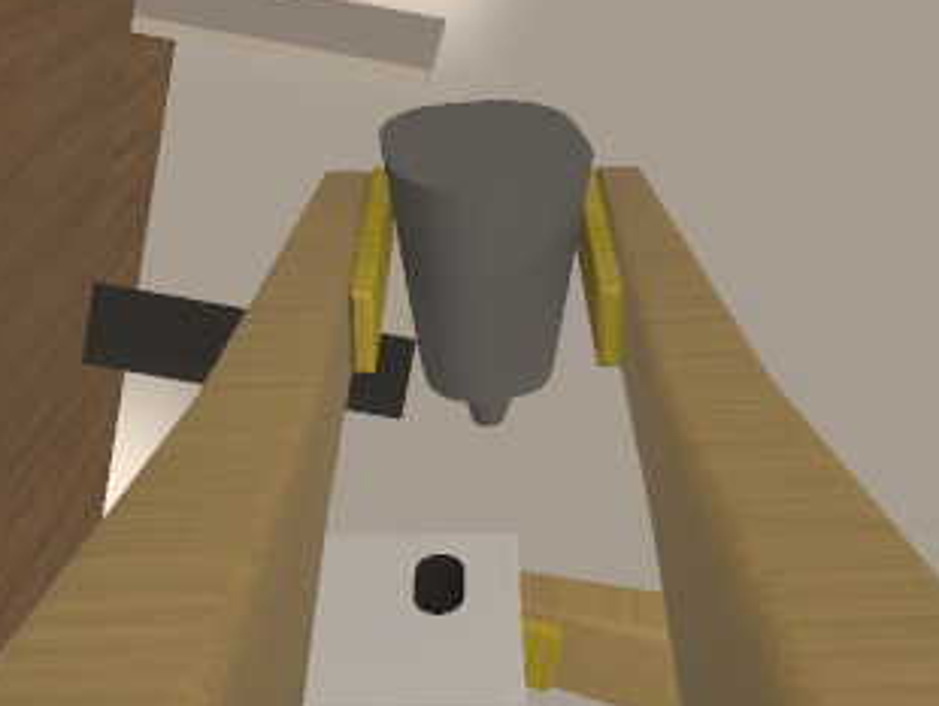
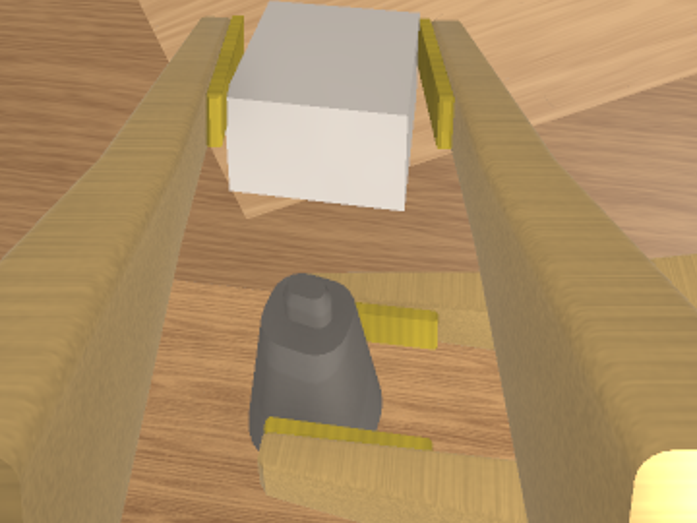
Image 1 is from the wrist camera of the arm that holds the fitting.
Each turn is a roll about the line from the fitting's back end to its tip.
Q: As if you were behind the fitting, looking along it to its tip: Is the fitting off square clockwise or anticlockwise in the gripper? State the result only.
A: Anticlockwise
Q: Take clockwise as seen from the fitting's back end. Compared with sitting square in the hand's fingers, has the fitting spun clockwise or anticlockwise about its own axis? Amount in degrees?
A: 11° anticlockwise
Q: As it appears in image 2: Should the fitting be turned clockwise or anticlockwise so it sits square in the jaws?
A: Anticlockwise
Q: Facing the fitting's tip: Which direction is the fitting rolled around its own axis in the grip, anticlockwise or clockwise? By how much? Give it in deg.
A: 11° clockwise
